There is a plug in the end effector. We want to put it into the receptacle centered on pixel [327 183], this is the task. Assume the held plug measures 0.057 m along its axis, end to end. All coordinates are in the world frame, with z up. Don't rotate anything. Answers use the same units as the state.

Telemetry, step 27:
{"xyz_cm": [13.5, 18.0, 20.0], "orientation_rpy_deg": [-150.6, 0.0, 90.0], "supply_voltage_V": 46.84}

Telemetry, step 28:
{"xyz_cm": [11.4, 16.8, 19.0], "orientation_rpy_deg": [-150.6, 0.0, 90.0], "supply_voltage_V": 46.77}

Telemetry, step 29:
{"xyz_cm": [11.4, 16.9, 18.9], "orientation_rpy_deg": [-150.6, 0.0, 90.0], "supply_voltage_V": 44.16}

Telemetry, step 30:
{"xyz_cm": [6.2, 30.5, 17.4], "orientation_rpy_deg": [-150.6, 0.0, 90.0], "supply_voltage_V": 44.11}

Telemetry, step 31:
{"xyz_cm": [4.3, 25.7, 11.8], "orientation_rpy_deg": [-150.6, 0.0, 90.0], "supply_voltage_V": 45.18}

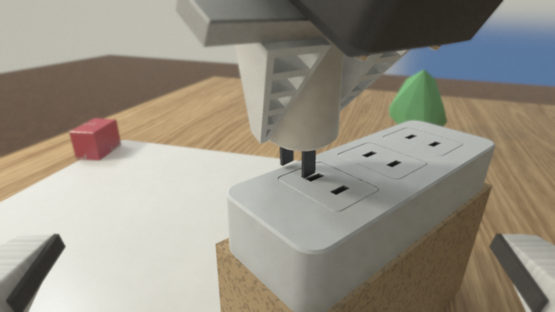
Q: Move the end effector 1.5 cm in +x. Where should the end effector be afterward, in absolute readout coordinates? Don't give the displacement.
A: [5.8, 25.7, 11.8]
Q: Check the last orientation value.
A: [-150.6, 0.0, 90.0]
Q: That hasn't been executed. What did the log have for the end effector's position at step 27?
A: [13.5, 18.0, 20.0]
